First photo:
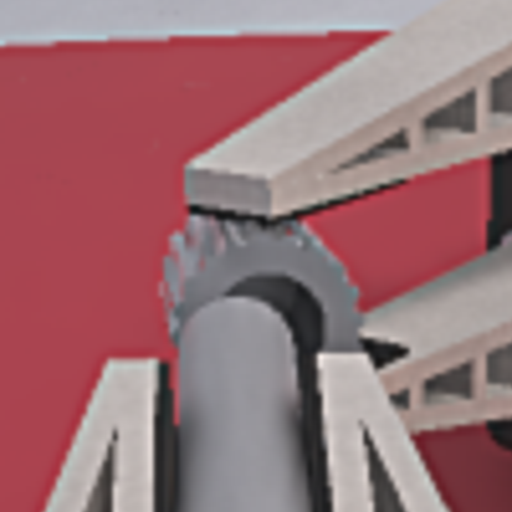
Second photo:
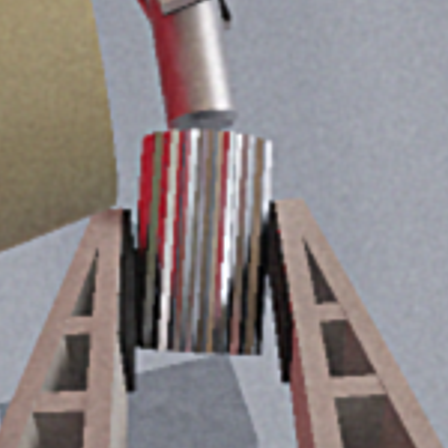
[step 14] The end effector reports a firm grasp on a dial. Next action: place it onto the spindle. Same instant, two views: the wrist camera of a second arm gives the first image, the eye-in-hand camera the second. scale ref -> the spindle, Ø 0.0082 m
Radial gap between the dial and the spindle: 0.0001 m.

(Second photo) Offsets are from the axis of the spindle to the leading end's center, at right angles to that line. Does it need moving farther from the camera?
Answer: Yes.

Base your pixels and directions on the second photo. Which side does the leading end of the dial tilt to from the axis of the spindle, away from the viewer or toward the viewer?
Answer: toward

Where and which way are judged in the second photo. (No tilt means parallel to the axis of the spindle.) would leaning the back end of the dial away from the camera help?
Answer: no

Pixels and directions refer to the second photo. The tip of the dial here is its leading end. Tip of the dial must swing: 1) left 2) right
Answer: 1

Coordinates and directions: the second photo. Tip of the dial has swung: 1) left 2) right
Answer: 2
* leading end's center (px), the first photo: [268, 330]
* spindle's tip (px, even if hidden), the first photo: [235, 345]
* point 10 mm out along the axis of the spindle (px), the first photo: [233, 291]
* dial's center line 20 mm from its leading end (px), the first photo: [245, 283]
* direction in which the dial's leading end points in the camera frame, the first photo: [0.06, 0.25, -0.97]
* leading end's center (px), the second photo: [208, 142]
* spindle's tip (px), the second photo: [204, 127]
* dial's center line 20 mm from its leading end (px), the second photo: [197, 327]
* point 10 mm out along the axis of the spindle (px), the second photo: [218, 214]
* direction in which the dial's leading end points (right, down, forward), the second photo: [0.06, -1.00, 0.08]
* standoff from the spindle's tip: 2.4 mm
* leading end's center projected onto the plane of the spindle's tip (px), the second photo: [204, 121]
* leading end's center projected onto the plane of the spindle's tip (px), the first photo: [269, 343]
